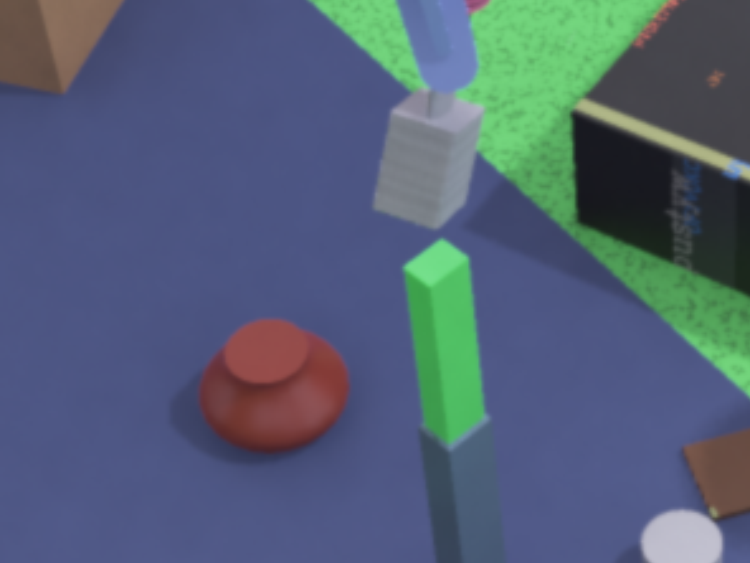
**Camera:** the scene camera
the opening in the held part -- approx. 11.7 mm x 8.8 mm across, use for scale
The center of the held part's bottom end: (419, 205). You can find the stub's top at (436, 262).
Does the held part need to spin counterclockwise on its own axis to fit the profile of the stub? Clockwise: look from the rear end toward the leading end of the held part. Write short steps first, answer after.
Across its leading end, its midline runs from (386, 195) to (451, 216)
Matched to the stub, that would run from (395, 191) to (443, 220)
So it's rolled about 25° counterclockwise
So: No
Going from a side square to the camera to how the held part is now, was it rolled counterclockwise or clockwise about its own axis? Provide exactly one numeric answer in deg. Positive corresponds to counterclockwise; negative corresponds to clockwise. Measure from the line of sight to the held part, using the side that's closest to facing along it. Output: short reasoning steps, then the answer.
Across its leading end, its midline runs from (386, 195) to (451, 216)
Square to the camera, that would run from (384, 198) to (453, 212)
So it's rolled about 17° clockwise
So: -17
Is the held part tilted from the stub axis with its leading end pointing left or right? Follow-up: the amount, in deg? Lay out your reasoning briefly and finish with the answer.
Leading end at (419, 205)
20 mm back along its center line: (437, 117)
If it were straight, that would be at (410, 136)
The difference has a component of 28.8 px right
At about 4.99 px/mm, that's 28.8 / 4.99 = 5.8 mm
Its rear end leans asin(5.8 / 20) = 17° that way, so its leading end points left
So: Left, 17 degrees
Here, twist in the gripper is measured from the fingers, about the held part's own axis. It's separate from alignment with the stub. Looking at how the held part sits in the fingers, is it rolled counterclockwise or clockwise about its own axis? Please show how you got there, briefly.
Across its leading end, its midline runs from (386, 195) to (451, 216)
Square in the fingers, that would run from (384, 200) to (453, 211)
So it's rolled about 24° clockwise
So: Clockwise
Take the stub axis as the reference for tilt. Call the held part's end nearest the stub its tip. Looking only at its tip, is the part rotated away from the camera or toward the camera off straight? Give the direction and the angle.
Toward the camera, 21°
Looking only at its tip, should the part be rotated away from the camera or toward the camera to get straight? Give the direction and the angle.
Away from the camera, 21°
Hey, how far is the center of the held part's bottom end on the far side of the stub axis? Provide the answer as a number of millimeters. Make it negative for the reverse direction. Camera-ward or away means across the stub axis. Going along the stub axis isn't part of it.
4.6
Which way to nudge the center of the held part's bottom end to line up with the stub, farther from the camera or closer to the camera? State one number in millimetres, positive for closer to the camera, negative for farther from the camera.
4.6
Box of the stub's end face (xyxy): [404, 239, 468, 286]
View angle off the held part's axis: 66 degrees
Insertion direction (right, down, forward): [0.11, 0.65, 0.76]
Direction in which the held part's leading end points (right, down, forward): [-0.17, 0.87, 0.47]
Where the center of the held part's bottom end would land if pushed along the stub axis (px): (424, 247)
